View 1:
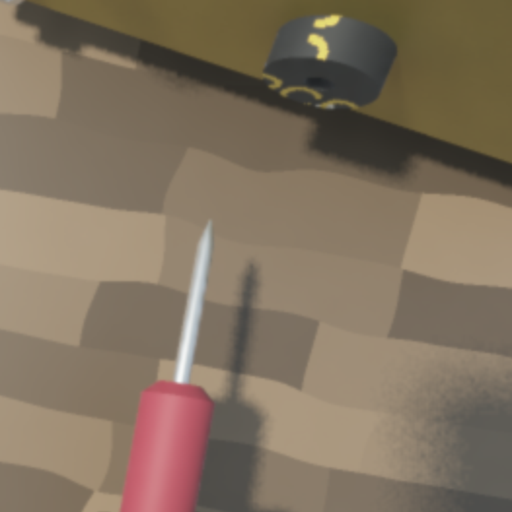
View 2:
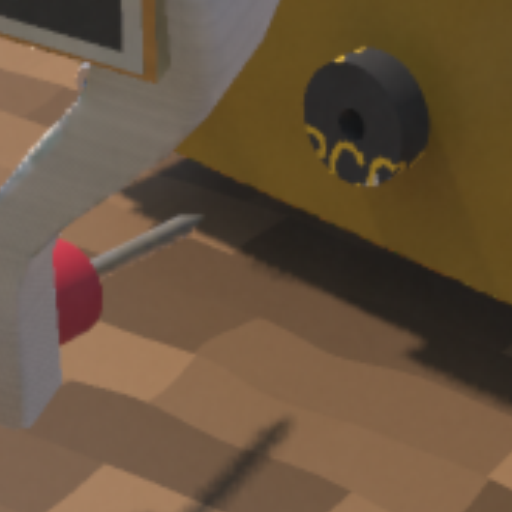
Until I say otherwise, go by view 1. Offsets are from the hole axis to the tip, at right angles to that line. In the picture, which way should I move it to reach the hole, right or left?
right
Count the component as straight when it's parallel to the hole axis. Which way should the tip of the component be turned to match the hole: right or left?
Right
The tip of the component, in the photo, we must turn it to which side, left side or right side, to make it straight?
right
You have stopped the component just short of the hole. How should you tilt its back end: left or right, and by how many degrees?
Left, 10.9°
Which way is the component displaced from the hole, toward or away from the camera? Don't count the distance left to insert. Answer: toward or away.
away
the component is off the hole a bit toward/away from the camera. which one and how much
away, 5.1 mm
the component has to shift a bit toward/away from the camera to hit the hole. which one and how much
toward, 5.1 mm
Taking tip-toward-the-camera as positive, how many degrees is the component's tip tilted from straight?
-5.0 degrees
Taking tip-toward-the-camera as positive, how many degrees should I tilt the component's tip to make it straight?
5.0 degrees
